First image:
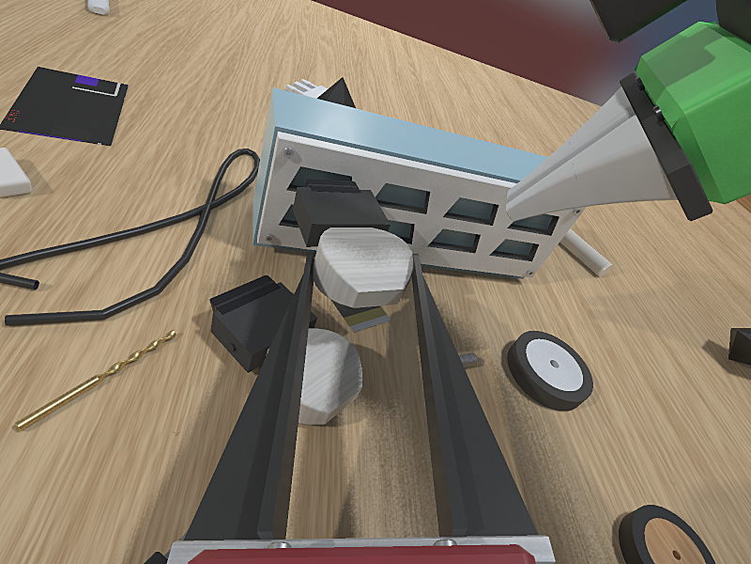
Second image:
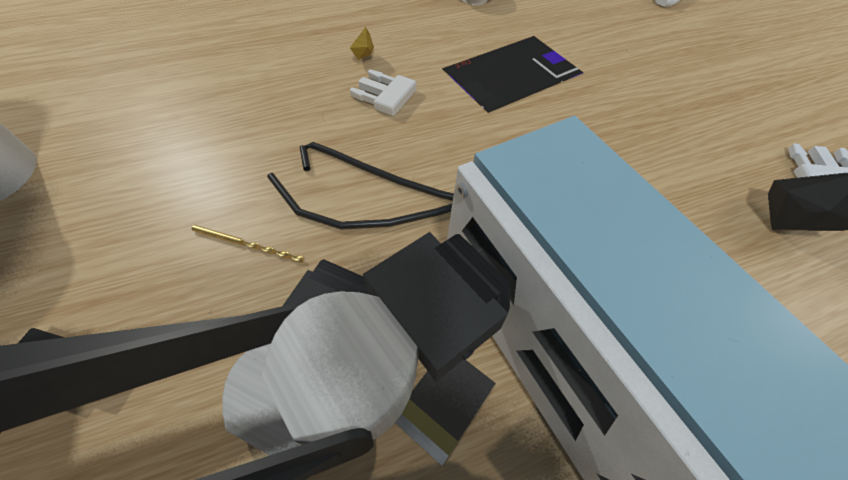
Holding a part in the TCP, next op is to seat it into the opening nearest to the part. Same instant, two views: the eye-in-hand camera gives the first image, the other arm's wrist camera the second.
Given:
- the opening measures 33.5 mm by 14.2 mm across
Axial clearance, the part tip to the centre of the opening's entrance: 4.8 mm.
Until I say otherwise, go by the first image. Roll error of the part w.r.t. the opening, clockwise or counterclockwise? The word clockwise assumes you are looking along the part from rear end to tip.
counterclockwise

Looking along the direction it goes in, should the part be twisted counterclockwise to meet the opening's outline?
No.

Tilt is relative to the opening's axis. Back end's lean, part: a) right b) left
a

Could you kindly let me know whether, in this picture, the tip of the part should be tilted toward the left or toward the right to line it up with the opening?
The tip should be tilted toward the right.

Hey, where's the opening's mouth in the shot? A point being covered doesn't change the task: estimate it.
[323, 184]

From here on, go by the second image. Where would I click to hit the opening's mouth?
[489, 256]

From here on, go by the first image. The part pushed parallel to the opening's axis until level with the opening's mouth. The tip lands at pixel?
[327, 185]

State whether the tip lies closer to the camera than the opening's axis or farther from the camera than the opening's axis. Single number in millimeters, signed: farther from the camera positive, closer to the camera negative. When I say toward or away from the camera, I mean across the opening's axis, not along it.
1.0

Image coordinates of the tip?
[328, 190]

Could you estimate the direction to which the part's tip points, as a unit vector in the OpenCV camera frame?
[-0.34, -0.71, 0.62]

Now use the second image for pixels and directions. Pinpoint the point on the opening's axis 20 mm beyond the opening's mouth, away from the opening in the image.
[437, 281]

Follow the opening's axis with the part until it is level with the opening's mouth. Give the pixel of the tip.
[493, 261]

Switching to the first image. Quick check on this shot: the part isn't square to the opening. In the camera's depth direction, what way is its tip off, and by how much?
Toward the camera, 3.6°

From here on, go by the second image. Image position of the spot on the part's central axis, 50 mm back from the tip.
[351, 360]

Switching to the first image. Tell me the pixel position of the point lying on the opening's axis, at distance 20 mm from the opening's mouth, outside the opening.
[327, 208]

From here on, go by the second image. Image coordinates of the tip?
[481, 267]

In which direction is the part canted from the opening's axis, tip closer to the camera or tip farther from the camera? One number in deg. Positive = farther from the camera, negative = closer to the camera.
3.8

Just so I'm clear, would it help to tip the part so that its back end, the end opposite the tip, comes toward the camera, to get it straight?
No
